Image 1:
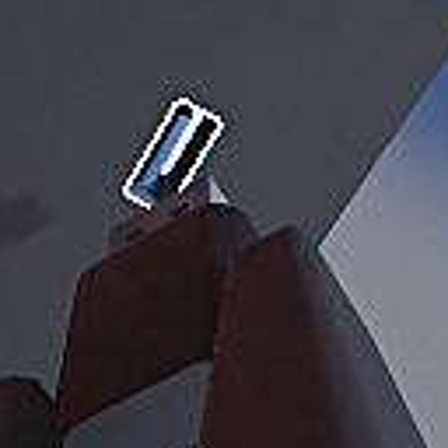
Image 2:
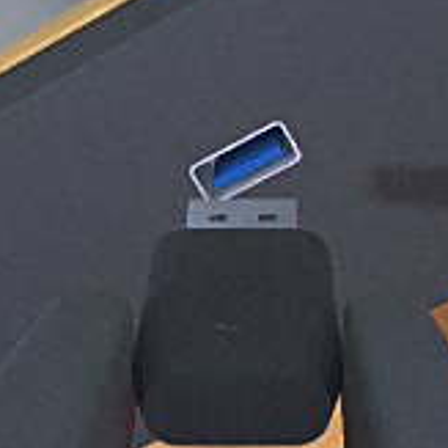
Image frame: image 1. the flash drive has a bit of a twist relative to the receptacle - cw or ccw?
cw

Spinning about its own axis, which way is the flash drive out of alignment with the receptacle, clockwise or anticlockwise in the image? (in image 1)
It's out clockwise.
